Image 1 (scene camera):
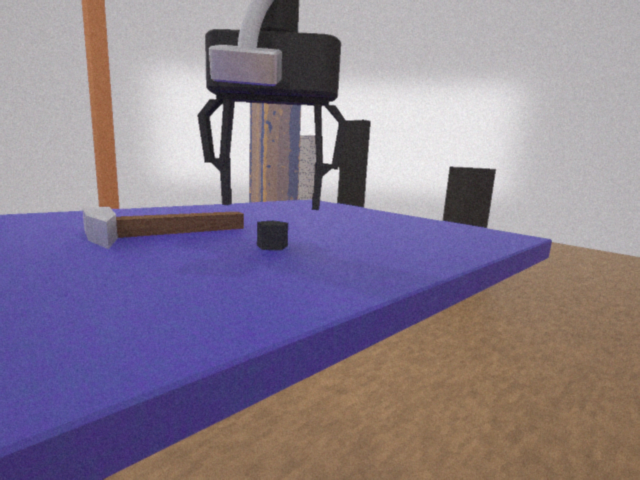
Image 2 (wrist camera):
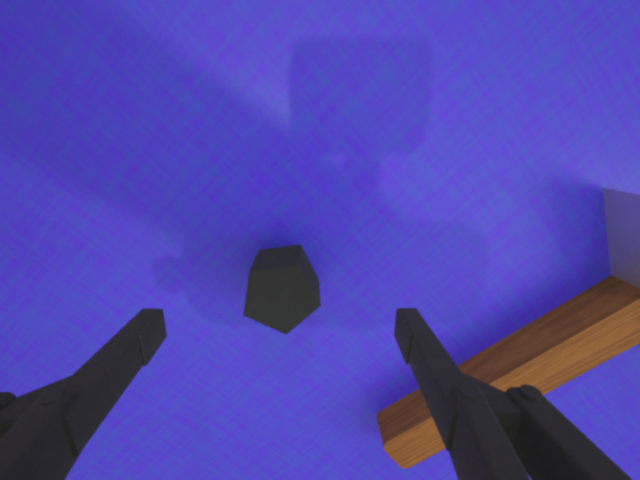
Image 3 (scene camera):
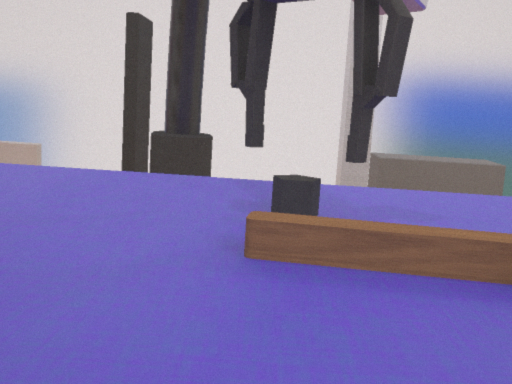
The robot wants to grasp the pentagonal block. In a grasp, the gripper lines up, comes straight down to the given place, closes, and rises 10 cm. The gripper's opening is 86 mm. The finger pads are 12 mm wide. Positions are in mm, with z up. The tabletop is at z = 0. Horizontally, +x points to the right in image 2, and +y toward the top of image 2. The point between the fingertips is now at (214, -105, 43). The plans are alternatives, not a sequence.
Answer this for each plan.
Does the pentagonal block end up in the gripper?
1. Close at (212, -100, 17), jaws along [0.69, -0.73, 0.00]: Yes.
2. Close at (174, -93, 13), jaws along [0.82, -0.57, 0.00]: No.
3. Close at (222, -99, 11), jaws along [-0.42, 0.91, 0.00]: Yes.
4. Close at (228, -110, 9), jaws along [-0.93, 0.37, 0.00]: Yes.
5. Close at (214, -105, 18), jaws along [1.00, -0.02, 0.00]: Yes.
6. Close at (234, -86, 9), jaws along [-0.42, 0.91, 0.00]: No.
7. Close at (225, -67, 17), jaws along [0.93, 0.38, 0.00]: No.
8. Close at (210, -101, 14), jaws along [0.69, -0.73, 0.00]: Yes.
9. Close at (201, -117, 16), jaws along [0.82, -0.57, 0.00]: Yes.
